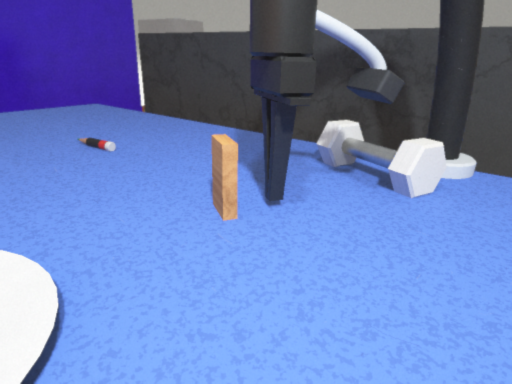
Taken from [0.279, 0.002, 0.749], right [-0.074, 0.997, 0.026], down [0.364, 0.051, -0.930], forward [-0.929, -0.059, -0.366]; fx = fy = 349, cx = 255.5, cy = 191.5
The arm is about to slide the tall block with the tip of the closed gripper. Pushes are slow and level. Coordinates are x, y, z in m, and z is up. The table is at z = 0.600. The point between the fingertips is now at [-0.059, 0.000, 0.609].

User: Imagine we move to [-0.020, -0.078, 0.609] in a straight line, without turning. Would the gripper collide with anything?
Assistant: Yes

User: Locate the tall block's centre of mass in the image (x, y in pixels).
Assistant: [224, 176]
